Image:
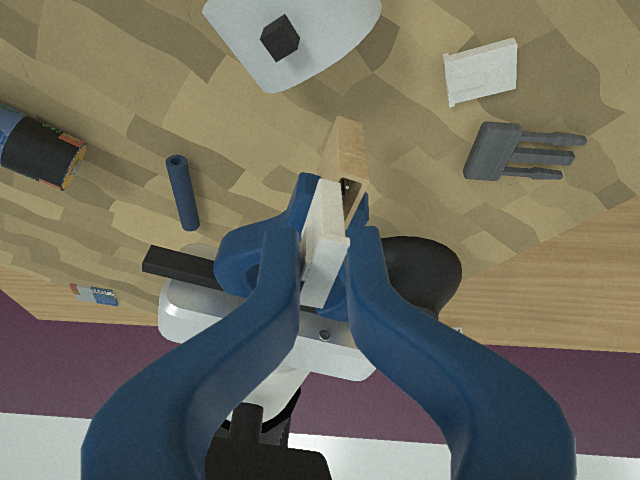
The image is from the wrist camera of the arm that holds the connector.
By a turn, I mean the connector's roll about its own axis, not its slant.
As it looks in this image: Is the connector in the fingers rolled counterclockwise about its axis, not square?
No

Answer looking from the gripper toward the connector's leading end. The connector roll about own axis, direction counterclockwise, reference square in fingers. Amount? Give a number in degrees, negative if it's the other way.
-17
